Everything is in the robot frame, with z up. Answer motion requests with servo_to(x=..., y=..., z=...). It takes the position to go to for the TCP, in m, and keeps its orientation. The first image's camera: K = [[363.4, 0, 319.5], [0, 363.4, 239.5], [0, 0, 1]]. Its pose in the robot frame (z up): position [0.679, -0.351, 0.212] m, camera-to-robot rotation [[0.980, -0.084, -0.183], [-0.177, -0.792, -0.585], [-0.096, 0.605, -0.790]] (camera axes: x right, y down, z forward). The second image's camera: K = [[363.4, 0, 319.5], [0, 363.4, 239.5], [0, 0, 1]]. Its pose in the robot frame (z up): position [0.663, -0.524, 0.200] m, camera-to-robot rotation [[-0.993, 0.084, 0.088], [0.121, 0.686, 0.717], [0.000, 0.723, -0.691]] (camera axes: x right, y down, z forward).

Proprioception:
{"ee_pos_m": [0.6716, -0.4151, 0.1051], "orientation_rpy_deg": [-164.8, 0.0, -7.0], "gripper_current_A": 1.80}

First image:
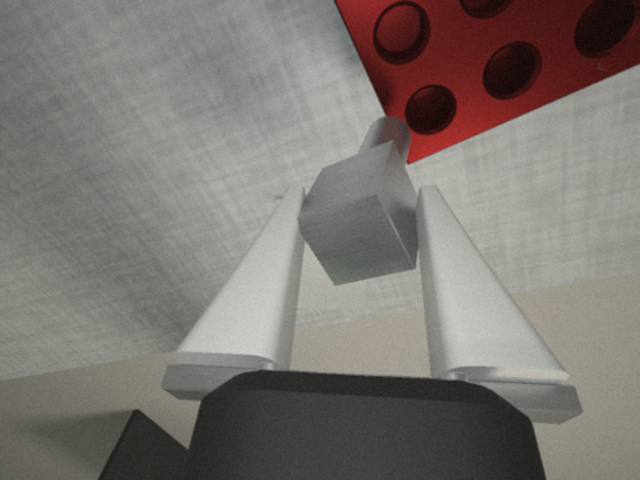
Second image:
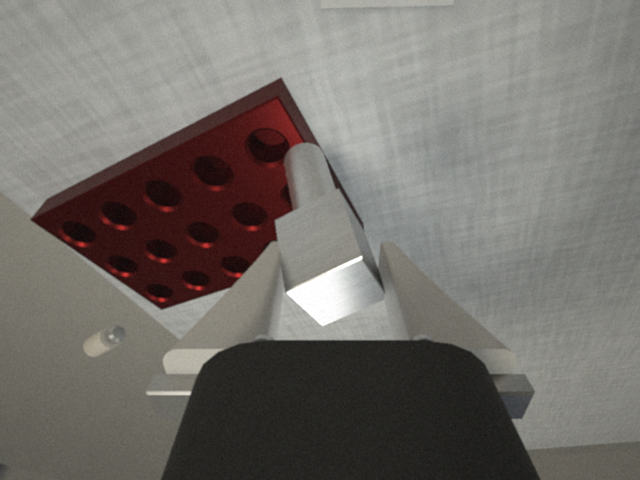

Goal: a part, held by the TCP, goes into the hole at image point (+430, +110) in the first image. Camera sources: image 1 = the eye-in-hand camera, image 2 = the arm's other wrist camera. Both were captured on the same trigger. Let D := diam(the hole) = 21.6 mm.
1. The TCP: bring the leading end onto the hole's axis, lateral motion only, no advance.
servo_to(x=0.6936, y=-0.4122, z=0.1051)

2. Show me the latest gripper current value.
1.80 A
